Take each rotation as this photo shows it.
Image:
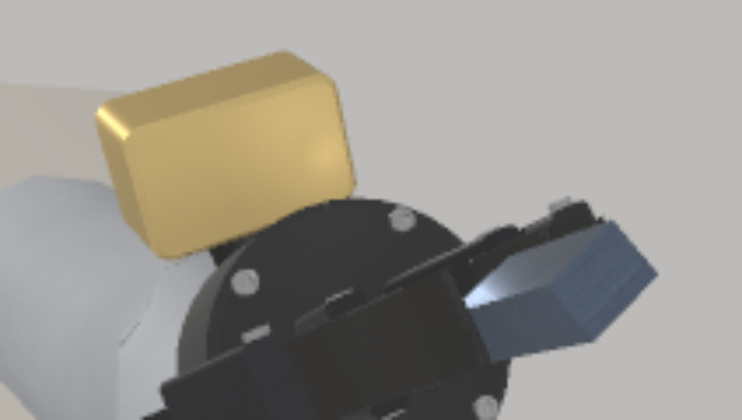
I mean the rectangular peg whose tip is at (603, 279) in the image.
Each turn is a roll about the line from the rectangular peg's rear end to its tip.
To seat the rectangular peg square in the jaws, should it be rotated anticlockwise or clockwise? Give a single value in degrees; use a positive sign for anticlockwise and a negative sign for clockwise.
-19

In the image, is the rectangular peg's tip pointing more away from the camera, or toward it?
Toward

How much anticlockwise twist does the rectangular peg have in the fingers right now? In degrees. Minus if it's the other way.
19
